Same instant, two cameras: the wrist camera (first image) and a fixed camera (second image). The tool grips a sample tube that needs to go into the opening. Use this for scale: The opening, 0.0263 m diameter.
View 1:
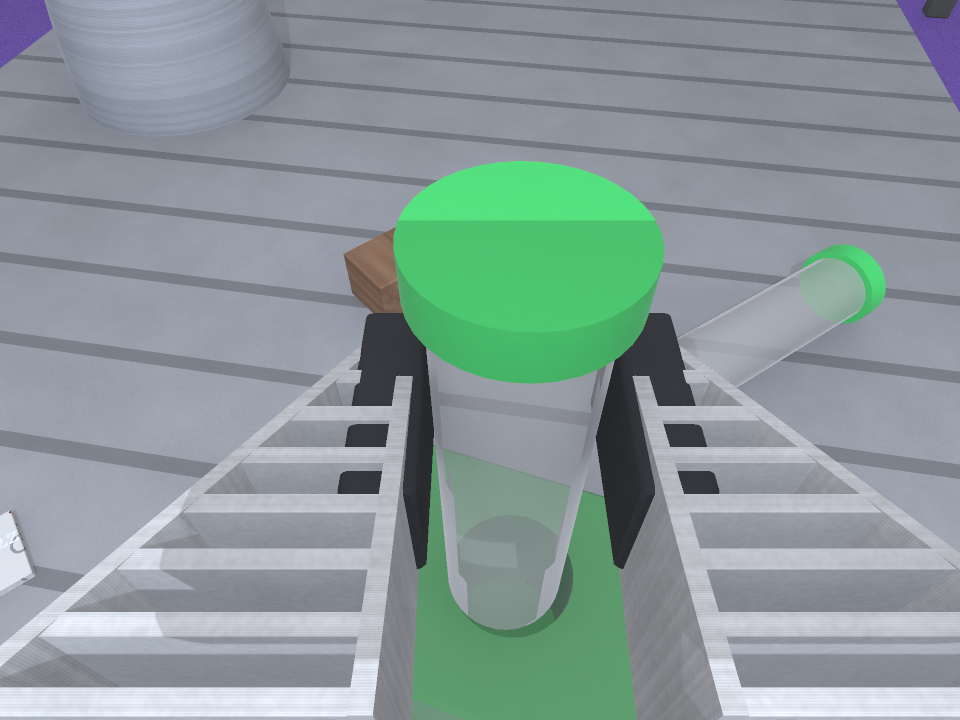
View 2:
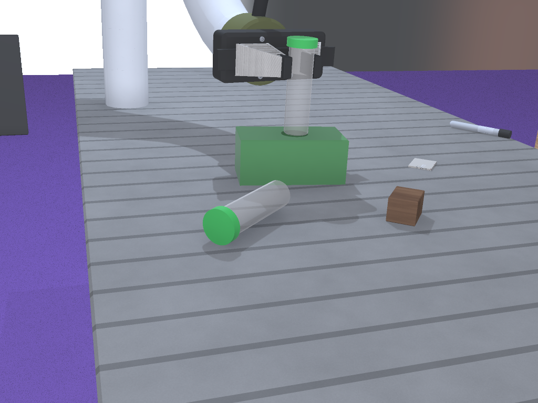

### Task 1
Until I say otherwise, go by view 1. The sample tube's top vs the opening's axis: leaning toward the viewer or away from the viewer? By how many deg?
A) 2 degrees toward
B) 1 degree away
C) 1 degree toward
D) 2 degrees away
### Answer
D

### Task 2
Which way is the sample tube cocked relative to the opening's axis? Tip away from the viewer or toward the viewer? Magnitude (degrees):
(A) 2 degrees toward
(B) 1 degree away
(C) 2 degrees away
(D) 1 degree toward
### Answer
A

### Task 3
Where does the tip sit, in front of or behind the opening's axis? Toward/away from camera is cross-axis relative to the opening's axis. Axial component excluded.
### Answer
in front

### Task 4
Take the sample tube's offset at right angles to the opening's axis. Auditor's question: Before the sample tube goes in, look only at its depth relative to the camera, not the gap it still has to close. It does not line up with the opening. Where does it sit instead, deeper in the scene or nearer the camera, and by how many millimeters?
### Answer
Nearer the camera, 0.7 mm
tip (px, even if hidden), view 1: (503, 574)
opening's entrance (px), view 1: (511, 572)
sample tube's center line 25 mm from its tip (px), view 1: (507, 519)
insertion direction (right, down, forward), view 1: [0.00, 0.63, 0.78]
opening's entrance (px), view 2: (294, 133)
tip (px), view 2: (295, 132)
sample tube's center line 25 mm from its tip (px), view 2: (297, 107)
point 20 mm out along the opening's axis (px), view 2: (295, 113)
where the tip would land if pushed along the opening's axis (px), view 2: (295, 133)
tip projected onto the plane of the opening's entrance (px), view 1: (503, 574)

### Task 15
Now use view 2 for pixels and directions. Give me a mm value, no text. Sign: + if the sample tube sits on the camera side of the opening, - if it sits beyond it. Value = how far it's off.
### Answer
-1.3
